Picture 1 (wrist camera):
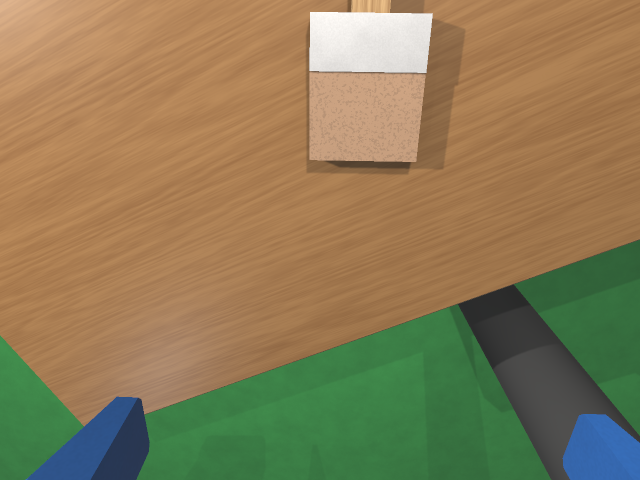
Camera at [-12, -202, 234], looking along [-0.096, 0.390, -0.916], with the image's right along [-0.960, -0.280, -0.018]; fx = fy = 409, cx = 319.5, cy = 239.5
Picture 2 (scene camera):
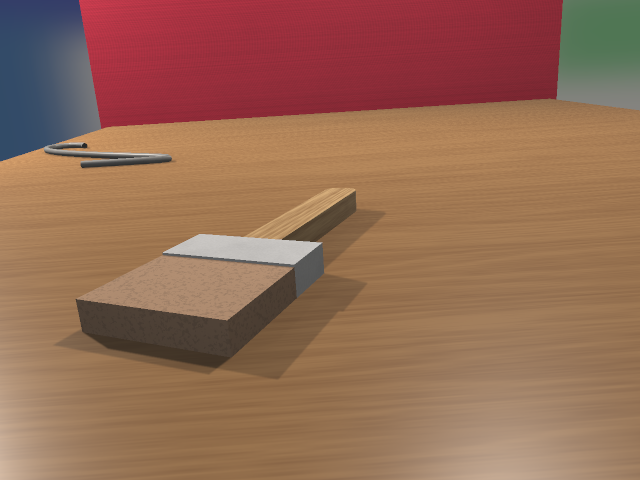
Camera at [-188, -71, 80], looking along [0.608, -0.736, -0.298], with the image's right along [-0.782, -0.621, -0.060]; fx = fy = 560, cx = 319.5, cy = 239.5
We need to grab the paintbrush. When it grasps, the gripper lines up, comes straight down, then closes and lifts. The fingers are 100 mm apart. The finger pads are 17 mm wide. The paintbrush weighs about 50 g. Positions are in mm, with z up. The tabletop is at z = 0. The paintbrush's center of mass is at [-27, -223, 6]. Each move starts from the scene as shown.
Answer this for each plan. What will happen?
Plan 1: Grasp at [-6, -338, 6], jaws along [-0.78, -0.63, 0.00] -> A finger catches its edge, and pushes it aside.
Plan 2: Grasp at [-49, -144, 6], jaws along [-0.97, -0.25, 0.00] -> The fingers miss it, and close on air.
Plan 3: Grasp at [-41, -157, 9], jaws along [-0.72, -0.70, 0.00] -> It slips out as the fingers close.
